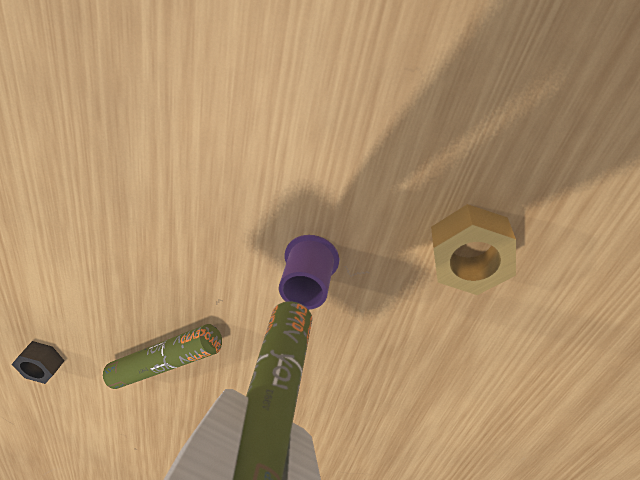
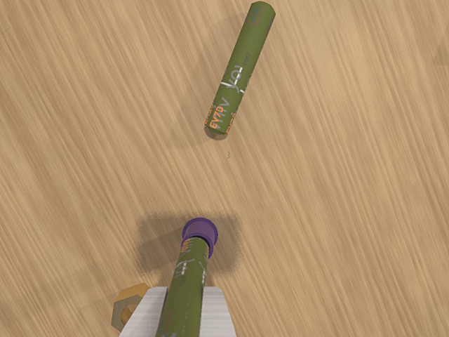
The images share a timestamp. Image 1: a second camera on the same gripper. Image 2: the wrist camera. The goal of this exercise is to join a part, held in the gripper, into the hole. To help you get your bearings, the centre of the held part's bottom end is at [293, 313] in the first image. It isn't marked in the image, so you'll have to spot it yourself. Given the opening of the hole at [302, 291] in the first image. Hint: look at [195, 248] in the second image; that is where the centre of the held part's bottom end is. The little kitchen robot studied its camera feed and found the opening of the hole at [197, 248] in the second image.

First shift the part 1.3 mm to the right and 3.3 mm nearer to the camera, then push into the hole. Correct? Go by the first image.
No. Swing the part's back end 3 degrees further from the camera, pivoting on its tip. Then make that move, and guide it straight in.
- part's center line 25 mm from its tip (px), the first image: [279, 369]
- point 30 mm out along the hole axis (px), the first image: [285, 357]
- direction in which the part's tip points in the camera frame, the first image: [0.12, -0.53, 0.84]
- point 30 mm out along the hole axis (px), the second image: [191, 275]
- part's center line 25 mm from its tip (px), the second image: [190, 274]
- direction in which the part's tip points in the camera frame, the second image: [0.00, -0.20, 0.98]
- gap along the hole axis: 8.5 mm
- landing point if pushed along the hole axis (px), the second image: [196, 241]
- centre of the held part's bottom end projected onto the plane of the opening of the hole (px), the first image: [297, 297]
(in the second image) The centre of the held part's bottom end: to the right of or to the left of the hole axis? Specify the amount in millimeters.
0.9 mm left
